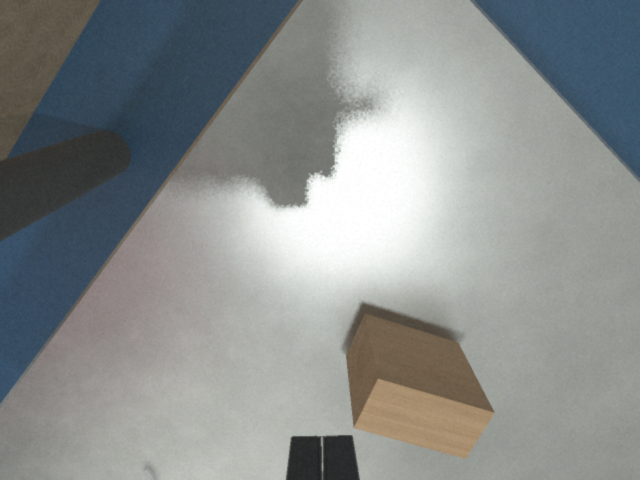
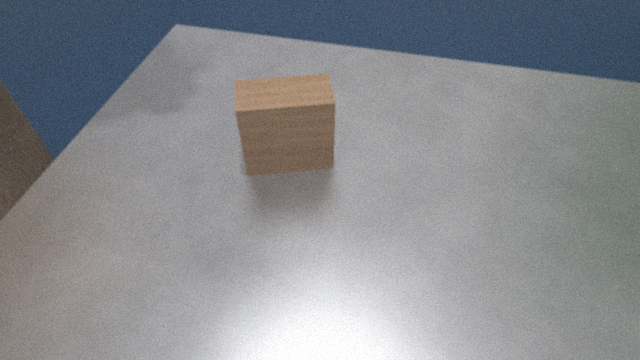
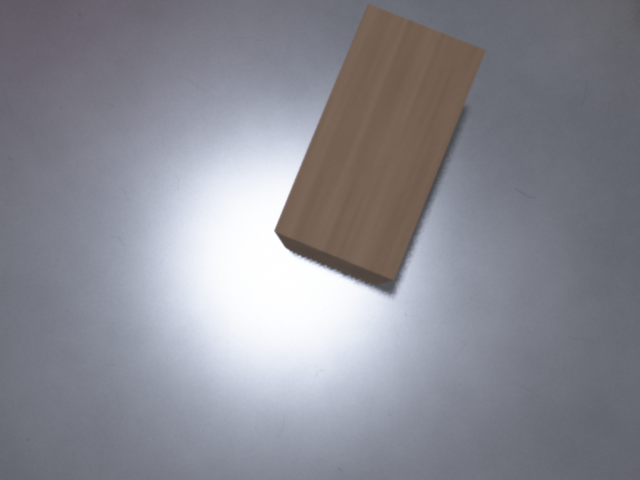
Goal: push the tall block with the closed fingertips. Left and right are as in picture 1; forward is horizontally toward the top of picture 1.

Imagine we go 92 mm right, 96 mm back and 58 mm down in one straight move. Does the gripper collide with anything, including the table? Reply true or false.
false
